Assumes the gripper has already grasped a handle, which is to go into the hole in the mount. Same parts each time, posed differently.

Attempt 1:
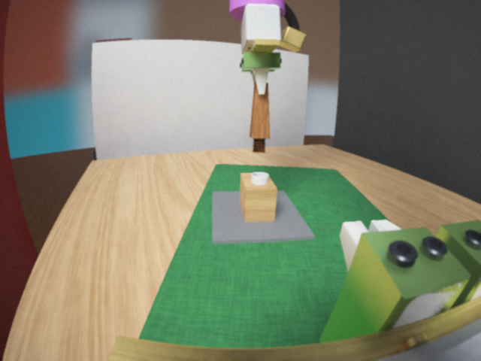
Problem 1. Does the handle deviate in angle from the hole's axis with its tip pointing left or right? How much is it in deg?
Right, 1°
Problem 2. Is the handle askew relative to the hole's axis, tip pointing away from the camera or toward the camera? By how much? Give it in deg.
Toward, 6°
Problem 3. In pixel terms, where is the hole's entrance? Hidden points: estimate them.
(260, 174)
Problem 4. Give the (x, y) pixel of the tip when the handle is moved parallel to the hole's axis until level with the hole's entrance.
(257, 174)

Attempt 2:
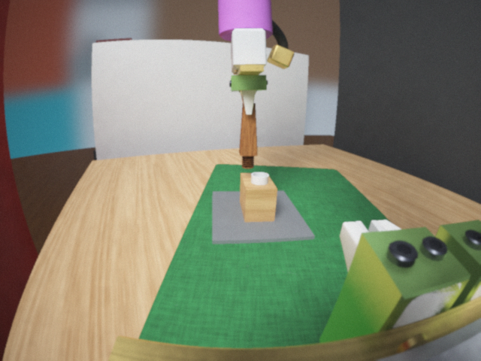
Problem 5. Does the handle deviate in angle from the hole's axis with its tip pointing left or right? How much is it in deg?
Right, 1°
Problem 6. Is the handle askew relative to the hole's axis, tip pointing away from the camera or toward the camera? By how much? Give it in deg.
0°
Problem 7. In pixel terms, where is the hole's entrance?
(260, 174)
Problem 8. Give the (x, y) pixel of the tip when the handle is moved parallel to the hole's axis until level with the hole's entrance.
(247, 169)

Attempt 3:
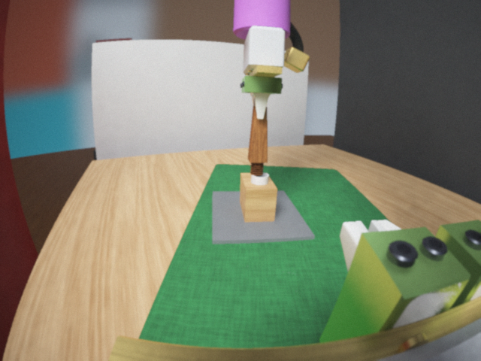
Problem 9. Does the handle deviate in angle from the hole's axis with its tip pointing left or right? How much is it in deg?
0°
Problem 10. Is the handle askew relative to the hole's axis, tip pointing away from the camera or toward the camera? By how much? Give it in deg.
0°
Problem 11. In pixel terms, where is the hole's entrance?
(260, 174)
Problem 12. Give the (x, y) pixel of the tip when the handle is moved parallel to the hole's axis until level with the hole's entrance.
(256, 174)

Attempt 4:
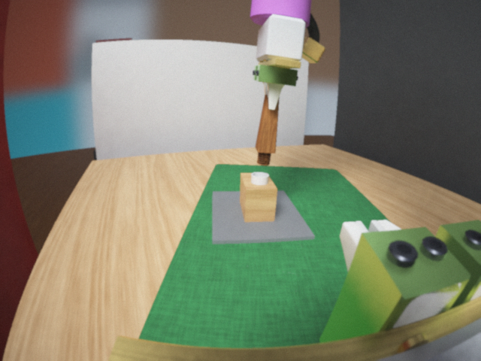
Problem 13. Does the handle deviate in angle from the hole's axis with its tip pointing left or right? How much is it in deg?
Left, 4°
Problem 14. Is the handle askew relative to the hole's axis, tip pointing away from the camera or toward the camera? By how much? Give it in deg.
Away, 5°
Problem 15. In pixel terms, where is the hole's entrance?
(260, 174)
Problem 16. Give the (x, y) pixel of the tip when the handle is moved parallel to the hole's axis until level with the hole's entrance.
(262, 174)

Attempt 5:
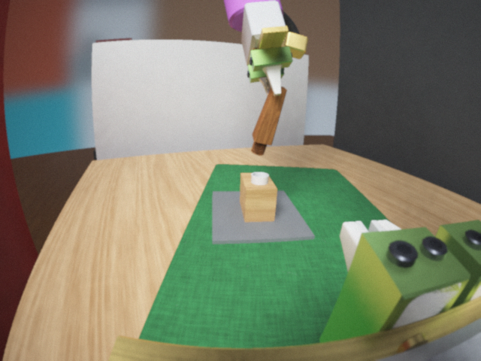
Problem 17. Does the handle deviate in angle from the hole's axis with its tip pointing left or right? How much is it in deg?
Left, 15°
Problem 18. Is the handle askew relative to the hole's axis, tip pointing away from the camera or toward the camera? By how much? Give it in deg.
Away, 14°
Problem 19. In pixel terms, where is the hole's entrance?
(260, 174)
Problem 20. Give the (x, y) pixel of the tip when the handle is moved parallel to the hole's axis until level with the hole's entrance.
(256, 174)

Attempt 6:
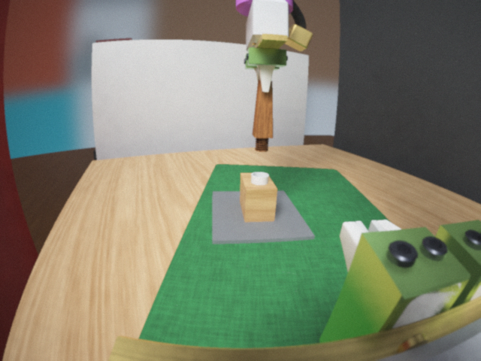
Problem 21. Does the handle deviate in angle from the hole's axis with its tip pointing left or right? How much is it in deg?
0°
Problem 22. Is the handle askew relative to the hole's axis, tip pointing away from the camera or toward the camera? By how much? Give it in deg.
Away, 2°
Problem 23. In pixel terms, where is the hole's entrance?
(260, 174)
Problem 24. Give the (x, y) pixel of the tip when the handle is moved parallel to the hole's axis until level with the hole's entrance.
(260, 174)

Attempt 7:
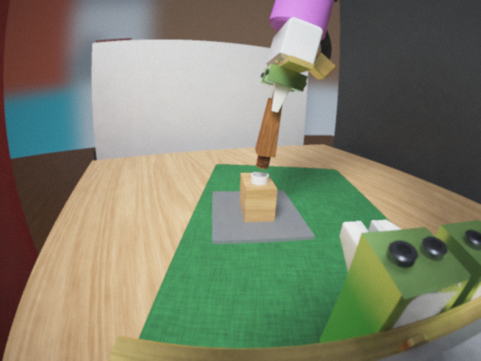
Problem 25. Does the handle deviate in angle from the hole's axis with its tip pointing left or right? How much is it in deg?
Left, 8°
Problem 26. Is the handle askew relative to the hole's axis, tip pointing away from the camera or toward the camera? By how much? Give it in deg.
Away, 7°
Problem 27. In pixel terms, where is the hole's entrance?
(260, 174)
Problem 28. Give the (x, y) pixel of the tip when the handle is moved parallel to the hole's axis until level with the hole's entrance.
(261, 174)
